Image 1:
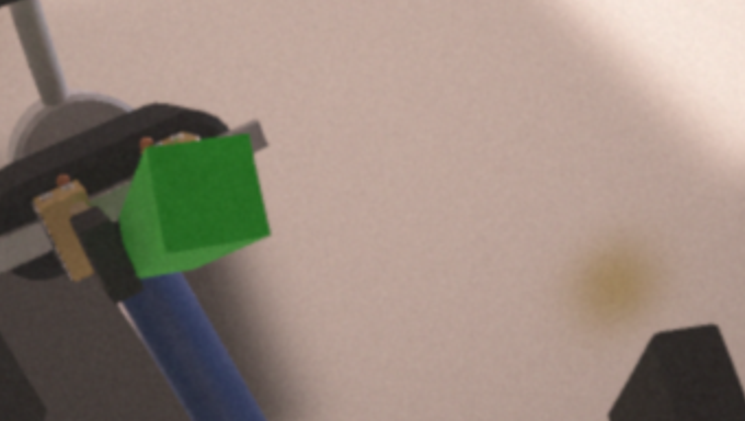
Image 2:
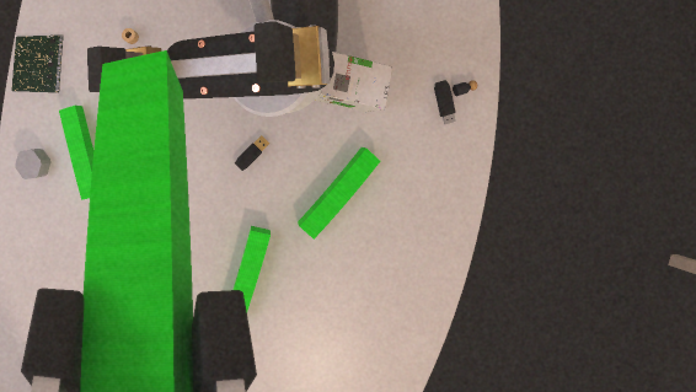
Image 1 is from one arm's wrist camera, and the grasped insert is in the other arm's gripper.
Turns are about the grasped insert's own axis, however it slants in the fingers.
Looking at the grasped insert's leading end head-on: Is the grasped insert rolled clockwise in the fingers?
Yes

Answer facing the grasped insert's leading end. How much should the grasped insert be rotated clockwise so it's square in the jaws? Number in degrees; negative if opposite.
-17

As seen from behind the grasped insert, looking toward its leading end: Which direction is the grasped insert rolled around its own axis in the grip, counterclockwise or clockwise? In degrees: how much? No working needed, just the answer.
Counterclockwise, 17 deg
